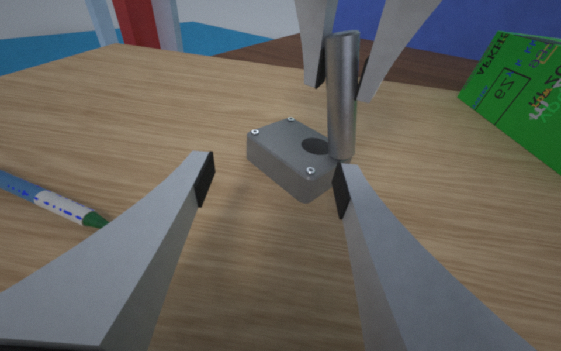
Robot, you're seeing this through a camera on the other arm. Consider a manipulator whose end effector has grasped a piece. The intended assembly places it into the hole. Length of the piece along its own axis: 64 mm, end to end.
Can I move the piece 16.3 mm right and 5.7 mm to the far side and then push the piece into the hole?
Not yet. That move goes the wrong way. Swing the piece's upper end 16° right, pivoting on its bottom. Shift the piece 16.3 mm left and 5.7 mm to the far side. Then guide it straight in.

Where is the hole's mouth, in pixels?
(316,146)

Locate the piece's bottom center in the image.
(341,153)

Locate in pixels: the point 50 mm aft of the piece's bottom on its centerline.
(341,66)

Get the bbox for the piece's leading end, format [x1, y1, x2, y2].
[329, 148, 353, 159]

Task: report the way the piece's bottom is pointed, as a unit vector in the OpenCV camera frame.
[0.15, 0.83, 0.54]

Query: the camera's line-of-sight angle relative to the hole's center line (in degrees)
58°

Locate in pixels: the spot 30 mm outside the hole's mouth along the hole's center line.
(327,102)

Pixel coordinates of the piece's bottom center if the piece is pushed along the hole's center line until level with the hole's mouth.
(340,157)
